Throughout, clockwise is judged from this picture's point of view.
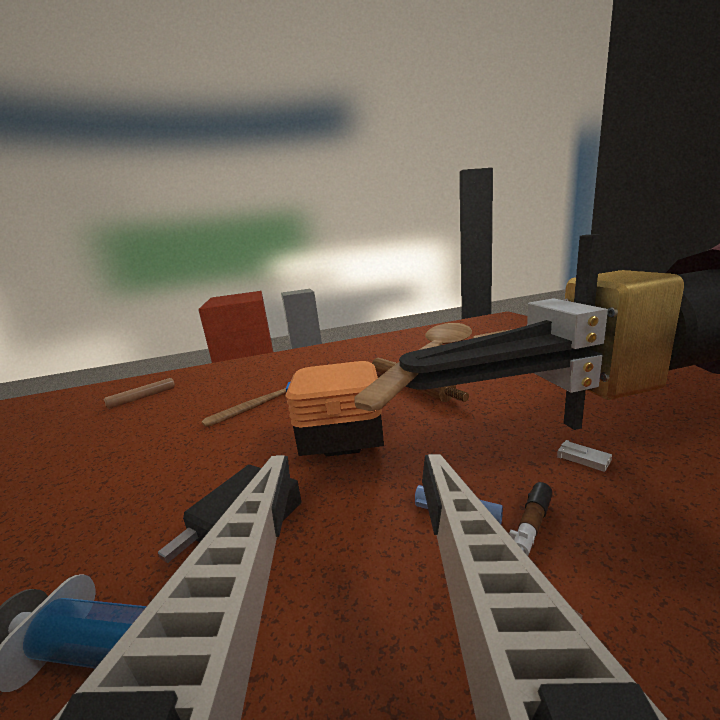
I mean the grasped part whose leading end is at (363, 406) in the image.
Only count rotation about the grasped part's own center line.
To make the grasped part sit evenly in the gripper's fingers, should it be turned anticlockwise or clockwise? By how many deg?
Anticlockwise, 4 deg
